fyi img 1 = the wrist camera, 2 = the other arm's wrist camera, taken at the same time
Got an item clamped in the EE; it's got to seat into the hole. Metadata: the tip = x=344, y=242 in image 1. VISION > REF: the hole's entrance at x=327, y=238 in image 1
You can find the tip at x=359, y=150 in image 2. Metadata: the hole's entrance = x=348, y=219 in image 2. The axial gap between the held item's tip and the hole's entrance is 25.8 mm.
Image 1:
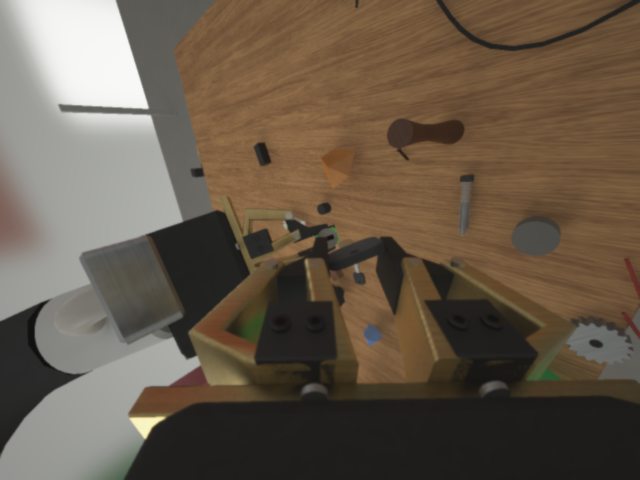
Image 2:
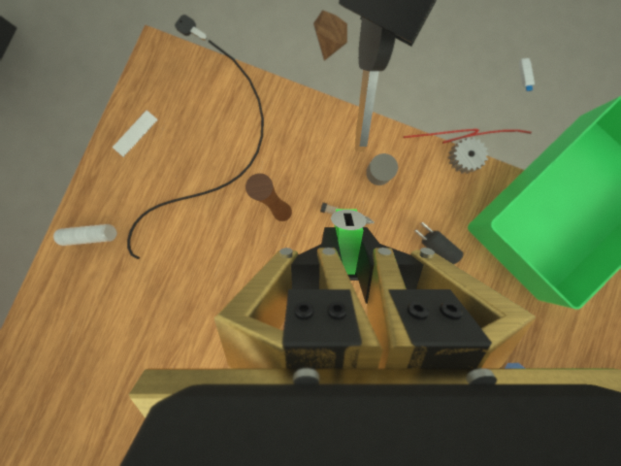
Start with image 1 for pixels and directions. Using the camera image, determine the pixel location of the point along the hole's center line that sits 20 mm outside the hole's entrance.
x=329, y=242
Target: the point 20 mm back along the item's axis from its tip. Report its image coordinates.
x=348, y=246
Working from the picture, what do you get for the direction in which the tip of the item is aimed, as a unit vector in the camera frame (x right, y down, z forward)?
[0.00, -0.12, 0.99]
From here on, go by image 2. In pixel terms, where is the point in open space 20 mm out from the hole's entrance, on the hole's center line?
x=354, y=174
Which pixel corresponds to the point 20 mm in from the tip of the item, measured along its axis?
x=368, y=88
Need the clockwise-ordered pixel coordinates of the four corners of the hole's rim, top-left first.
x=343, y=212, x=351, y=212, x=354, y=226, x=345, y=226
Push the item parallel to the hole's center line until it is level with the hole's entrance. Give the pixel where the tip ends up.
x=351, y=208
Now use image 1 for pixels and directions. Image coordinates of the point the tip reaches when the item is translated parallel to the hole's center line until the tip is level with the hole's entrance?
x=340, y=237
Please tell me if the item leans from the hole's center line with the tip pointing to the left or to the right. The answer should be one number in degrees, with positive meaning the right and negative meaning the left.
1
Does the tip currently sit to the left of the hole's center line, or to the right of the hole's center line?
Right
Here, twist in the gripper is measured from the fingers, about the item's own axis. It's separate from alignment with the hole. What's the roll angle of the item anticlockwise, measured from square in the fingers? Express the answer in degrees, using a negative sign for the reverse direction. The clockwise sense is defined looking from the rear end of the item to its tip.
22
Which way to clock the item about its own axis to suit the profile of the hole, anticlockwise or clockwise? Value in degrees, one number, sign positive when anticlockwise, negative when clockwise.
-2
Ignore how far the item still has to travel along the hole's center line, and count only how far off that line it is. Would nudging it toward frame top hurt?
Yes
